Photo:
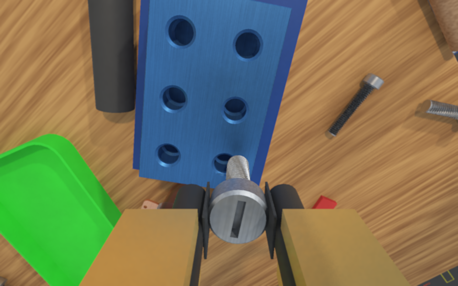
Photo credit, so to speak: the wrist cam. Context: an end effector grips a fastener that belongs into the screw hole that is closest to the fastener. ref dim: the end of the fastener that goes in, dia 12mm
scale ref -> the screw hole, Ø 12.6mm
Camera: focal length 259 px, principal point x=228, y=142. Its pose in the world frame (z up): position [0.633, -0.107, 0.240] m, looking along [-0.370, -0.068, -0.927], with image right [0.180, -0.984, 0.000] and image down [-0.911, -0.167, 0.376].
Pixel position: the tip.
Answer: x=237, y=164
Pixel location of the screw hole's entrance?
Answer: x=224, y=164
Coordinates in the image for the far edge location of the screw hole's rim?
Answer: x=224, y=174
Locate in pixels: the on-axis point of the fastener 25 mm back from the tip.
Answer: x=237, y=185
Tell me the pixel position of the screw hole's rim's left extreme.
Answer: x=213, y=164
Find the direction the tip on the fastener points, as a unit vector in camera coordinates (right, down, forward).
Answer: [0.03, -0.30, 0.95]
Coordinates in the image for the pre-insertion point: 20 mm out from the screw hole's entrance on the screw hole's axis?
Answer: x=223, y=182
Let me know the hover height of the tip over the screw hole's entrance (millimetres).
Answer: 9.2 mm
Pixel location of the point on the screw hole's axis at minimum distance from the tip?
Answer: x=224, y=172
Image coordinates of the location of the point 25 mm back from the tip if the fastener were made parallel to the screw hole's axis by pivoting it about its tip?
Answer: x=239, y=189
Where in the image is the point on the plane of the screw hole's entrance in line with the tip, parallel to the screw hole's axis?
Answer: x=237, y=157
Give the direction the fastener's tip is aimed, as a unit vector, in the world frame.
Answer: [-0.08, -0.05, -1.00]
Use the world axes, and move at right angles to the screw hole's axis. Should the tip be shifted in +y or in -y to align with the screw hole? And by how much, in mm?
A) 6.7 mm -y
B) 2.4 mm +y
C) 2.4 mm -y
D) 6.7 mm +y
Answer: D
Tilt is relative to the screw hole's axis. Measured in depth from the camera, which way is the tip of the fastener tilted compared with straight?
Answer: Away from the camera
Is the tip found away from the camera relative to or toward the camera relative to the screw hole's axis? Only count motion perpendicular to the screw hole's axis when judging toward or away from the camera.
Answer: toward
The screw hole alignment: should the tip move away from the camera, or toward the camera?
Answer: away
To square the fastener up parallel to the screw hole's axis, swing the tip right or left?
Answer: left
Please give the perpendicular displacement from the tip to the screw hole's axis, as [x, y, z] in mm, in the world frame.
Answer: [-6.0, 6.7, 0.0]
